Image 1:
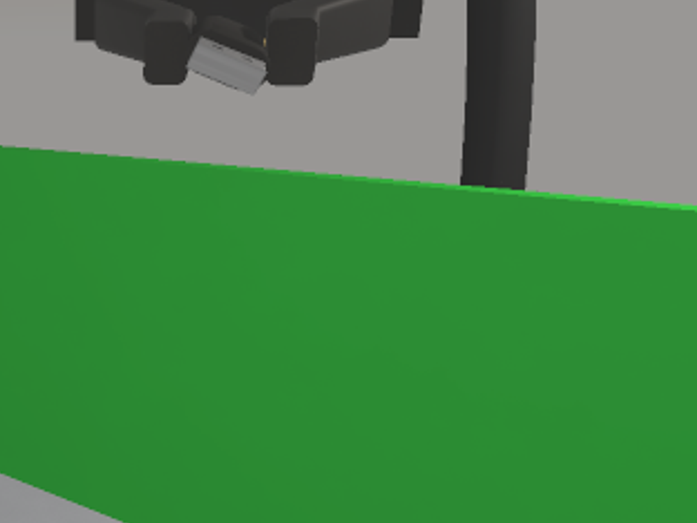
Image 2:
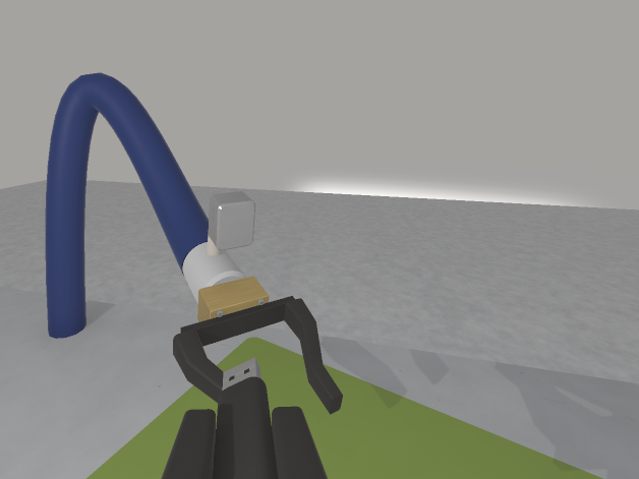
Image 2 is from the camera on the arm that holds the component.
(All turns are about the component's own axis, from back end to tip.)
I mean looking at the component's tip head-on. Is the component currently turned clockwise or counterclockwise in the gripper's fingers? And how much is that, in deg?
clockwise, 24 degrees
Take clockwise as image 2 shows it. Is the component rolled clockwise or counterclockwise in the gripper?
counterclockwise
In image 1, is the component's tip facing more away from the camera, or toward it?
toward
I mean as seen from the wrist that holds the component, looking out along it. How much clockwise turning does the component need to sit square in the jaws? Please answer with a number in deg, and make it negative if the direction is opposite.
24
